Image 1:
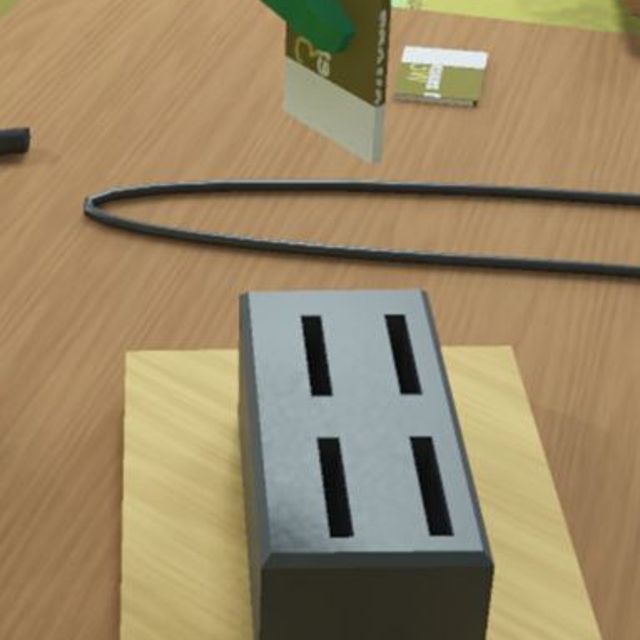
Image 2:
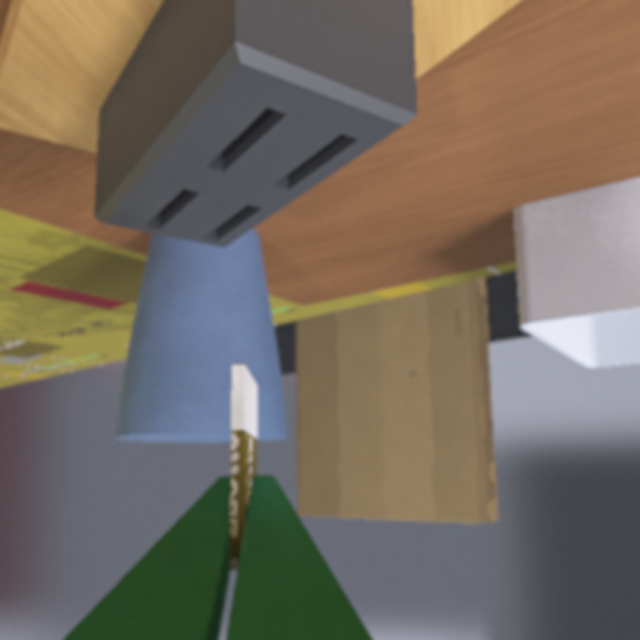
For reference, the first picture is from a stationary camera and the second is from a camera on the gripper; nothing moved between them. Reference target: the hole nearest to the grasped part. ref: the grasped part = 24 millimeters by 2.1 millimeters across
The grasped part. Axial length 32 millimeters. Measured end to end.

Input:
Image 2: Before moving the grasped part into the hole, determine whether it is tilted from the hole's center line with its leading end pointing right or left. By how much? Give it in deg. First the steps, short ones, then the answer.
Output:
Leading end at [246, 375]
20 mm back along its center line: [245, 489]
If it were straight, that would be at [245, 489]
The difference has a component of 0.0 px right
At about 5.81 px/mm, that's 0.0 / 5.81 = 0.0 mm
Its rear end leans asin(0.0 / 20) = 0° that way
Final answer: 0°

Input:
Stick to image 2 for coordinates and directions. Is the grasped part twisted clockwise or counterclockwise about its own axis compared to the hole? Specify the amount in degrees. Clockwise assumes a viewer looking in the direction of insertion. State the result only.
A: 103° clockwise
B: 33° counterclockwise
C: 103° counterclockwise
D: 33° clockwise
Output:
B

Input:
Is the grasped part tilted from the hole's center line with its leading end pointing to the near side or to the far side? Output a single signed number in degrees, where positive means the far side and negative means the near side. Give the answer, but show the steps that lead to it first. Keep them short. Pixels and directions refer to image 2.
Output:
If it were straight, the grasped part would be seen about 81° from end-on
It's seen about 81° from end-on
Its rear end leans 81 - 81 = 0°
Final answer: 0
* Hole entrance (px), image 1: [316, 354]
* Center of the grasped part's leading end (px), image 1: [331, 136]
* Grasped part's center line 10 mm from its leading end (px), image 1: [333, 81]
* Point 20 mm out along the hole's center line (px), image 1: [320, 260]
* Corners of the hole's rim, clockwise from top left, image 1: [300, 315], [321, 315], [333, 396], [310, 396]
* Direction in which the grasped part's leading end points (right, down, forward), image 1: [0.03, 0.84, 0.55]
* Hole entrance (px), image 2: [243, 142]
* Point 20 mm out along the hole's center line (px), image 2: [242, 244]
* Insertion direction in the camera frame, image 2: [-0.01, -0.99, 0.16]
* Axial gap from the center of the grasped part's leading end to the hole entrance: 44.4 mm
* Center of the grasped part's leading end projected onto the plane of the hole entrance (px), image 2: [247, 144]
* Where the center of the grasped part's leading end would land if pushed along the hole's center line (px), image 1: [321, 354]

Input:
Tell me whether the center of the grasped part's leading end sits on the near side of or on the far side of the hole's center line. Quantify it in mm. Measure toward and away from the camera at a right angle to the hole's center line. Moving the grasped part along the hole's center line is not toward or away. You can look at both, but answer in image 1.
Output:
0.1 mm to the far side
